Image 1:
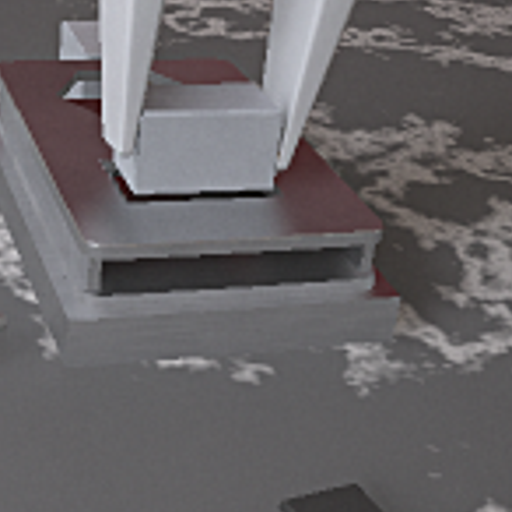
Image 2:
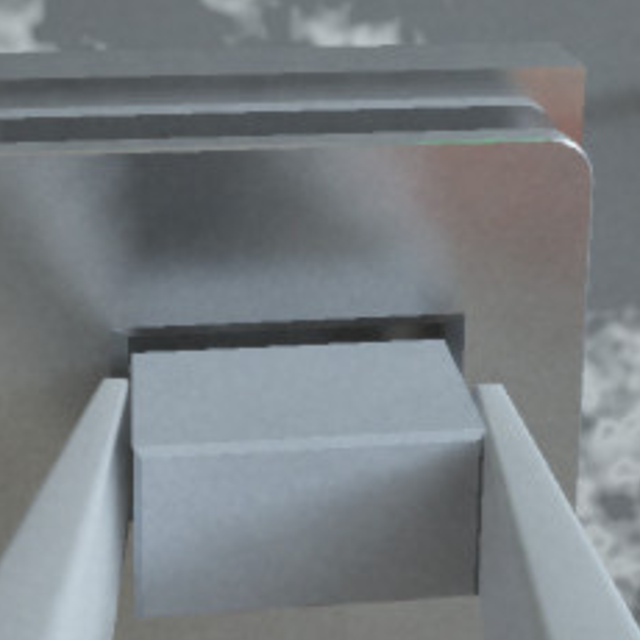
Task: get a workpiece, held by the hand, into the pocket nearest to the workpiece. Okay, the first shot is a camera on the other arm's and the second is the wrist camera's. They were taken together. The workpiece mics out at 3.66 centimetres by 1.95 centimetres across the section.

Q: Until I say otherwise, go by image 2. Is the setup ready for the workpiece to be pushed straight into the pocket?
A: Yes. It's lined up and straight, so push it straight in.
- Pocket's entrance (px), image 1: [191, 178]
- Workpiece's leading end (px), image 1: [192, 177]
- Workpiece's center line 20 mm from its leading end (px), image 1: [200, 104]
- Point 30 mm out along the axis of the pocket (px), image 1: [204, 67]
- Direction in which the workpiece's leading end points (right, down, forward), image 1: [-0.09, 0.92, 0.37]
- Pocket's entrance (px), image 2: [289, 418]
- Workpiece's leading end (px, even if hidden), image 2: [288, 419]
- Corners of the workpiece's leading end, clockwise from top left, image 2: [139, 356], [434, 342], [430, 479], [141, 496]
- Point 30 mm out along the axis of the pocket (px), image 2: [323, 574]
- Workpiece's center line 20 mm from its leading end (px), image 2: [309, 516]
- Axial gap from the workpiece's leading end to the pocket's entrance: 0 mm
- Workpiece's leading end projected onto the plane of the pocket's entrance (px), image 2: [288, 418]
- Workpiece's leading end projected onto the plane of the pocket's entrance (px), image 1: [192, 178]
